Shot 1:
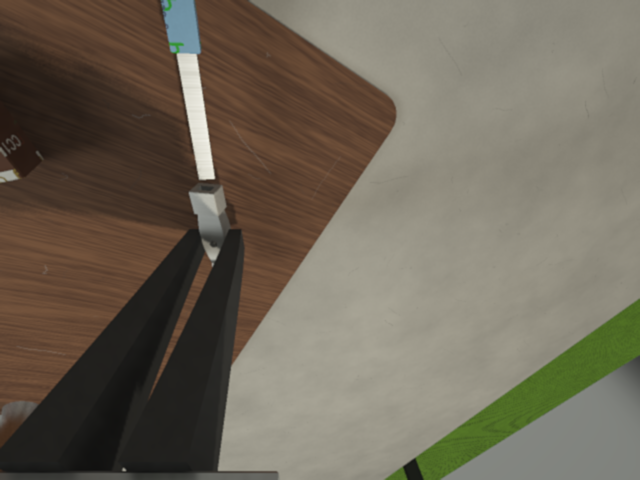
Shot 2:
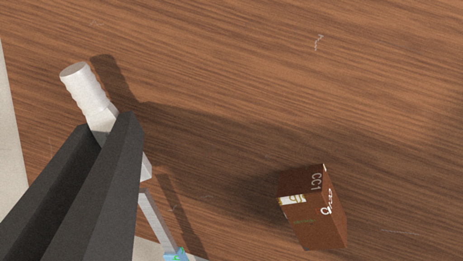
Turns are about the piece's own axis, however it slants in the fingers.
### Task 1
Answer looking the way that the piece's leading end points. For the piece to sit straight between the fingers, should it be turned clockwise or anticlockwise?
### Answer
clockwise
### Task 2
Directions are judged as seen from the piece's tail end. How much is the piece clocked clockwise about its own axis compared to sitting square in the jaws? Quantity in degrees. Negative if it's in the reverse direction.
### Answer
-10.5
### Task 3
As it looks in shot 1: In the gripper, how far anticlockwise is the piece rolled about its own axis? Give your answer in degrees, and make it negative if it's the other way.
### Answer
-10.5
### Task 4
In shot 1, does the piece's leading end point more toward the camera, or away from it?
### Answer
toward
